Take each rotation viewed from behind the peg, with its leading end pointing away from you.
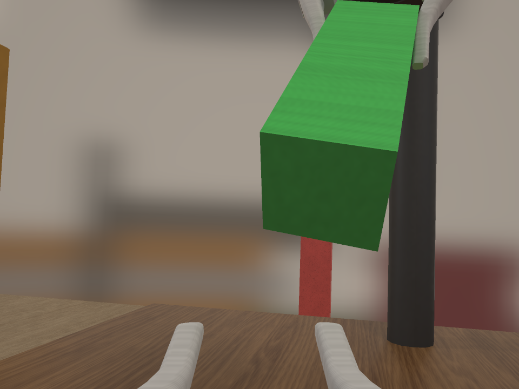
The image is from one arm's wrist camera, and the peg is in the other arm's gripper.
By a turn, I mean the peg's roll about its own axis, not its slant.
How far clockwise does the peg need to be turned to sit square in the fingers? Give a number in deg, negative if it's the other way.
12

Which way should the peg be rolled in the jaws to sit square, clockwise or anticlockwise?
clockwise
